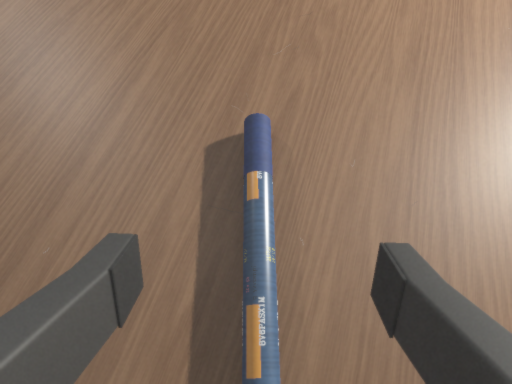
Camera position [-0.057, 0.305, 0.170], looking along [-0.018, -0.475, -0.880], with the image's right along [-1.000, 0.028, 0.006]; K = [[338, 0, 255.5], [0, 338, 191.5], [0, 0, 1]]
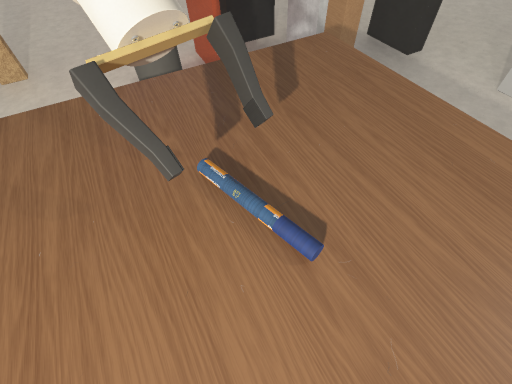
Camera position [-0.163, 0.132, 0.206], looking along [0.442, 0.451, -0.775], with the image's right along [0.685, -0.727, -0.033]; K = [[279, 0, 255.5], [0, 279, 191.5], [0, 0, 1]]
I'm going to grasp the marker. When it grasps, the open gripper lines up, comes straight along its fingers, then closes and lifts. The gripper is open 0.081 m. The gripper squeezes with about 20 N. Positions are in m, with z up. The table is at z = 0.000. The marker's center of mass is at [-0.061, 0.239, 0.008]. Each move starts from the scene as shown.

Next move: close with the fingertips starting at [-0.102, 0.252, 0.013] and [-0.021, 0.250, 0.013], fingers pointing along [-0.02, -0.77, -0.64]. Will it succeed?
Yes

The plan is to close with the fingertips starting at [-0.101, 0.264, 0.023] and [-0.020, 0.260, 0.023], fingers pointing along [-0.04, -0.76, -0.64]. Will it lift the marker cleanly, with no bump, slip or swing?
No.

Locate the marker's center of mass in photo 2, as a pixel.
[253, 203]

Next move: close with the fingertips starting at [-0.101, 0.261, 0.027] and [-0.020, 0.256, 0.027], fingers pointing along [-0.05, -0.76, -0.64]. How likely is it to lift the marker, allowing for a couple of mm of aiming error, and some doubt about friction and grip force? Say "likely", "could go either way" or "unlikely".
unlikely

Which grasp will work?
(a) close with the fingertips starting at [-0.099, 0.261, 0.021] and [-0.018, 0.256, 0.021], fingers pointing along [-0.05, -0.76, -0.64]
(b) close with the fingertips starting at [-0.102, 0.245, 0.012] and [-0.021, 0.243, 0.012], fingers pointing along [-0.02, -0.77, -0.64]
(b)

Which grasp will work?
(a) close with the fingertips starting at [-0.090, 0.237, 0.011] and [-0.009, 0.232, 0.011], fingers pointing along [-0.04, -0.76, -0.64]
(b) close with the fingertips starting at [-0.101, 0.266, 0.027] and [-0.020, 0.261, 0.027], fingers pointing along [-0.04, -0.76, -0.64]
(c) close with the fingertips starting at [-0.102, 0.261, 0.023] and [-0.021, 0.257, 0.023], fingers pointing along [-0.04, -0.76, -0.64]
(a)

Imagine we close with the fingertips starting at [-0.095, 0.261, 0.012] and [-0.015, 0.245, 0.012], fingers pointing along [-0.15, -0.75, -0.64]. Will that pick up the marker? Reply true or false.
true

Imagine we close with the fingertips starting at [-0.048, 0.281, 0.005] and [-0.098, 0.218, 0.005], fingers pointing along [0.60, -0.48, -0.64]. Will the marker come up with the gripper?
No

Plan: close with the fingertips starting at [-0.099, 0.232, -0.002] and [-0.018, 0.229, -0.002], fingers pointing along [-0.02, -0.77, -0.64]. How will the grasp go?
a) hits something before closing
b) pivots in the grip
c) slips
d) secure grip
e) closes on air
a
